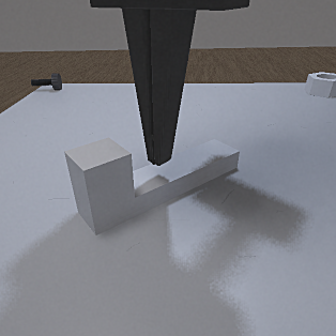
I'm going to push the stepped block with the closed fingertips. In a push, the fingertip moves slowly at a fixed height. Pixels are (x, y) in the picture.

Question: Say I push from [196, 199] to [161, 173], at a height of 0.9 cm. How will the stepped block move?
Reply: It slides, and turns counterclockwise by about 25° (seen from above).
